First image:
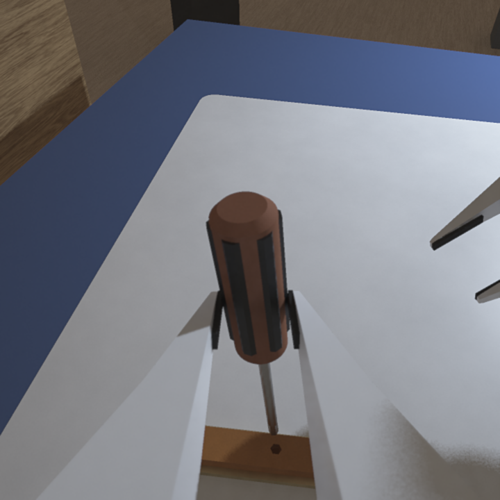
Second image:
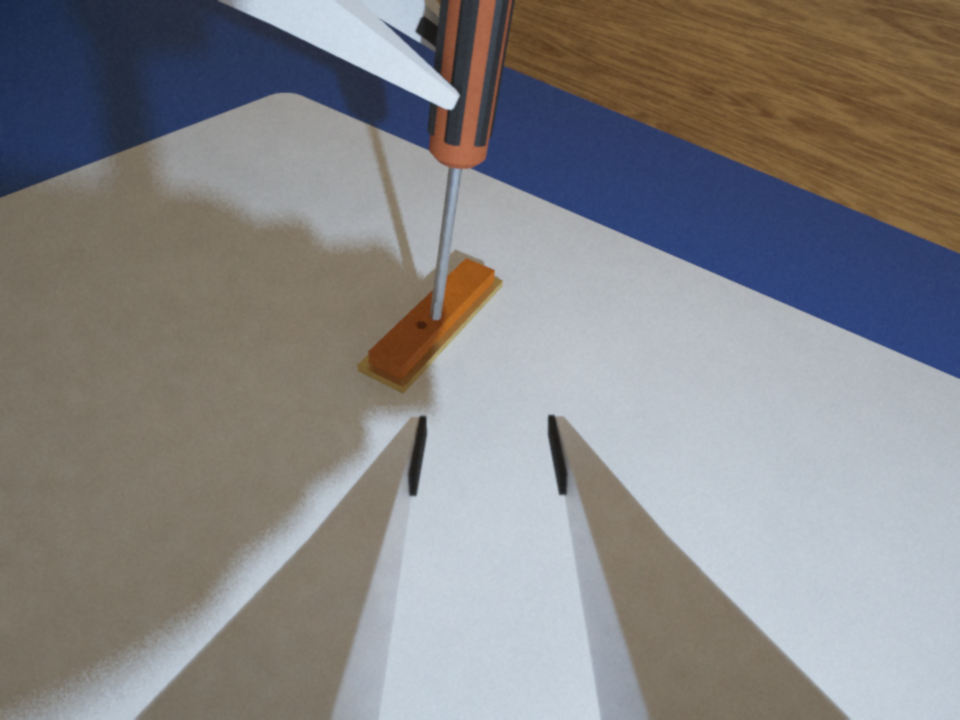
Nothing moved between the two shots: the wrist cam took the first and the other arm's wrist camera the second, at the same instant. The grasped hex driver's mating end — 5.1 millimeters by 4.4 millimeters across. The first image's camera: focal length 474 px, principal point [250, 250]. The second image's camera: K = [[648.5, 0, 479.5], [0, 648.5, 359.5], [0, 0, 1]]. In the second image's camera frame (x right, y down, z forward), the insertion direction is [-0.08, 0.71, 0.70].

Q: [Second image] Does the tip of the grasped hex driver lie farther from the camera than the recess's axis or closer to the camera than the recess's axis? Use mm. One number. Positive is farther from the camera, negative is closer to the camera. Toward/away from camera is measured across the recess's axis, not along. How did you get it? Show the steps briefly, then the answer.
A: The second image: tip at [435, 317], recess at [421, 325]
The first image: tip at [273, 431], recess at [275, 449]
Let g be the gap along the axis, d the offset away from the second image's camera, and s the offset to the right in the second image
s ≈ 6.2 mm
In the second image it looks 3.7 mm out along the axis: 0.74 g + 0.67 d - 0.01 s = 3.7
In the first image it looks -1.9 mm across the axis (right is positive): -0.85 d - 0.53 s = -1.9
Solving: g = 6.6 mm, d = -1.6 mm
Answer: -1.6
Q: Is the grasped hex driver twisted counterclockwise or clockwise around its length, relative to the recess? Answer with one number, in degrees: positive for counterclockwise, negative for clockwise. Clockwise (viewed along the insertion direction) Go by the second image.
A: 7
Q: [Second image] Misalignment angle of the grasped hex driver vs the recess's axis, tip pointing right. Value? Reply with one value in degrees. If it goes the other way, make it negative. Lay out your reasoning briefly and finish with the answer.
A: Tip at [435, 317]
50 mm back along its center line: [448, 217]
If it were straight, that would be at [439, 221]
The difference has a component of 9.4 px right
At about 2.53 px/mm, that's 9.4 / 2.53 = 3.7 mm
Its top leans asin(3.7 / 50) = 4° that way, so its tip points left
Answer: -4
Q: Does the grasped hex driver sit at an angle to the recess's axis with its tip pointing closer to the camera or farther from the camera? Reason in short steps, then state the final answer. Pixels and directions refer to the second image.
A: If it were straight, the grasped hex driver would be seen about 49° from end-on
It's seen about 53° from end-on
Its top leans 53 - 49 = 4° farther from the camera, so its tip points closer to the camera
Answer: closer
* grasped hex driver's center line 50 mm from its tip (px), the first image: [266, 378]
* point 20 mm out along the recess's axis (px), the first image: [277, 432]
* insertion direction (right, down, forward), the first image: [0.01, 0.70, 0.71]
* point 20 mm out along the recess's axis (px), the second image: [421, 290]
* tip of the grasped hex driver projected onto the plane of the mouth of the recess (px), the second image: [434, 328]
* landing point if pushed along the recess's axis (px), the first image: [273, 436]
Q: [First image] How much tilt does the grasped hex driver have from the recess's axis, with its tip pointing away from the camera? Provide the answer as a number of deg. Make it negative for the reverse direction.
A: -2
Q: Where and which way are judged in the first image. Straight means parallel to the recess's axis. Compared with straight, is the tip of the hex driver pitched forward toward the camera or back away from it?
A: The tip is pitched forward toward the camera.
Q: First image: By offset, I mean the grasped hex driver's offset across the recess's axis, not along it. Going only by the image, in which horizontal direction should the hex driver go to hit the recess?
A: Rightward
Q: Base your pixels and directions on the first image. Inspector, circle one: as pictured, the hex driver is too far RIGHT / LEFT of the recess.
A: Left
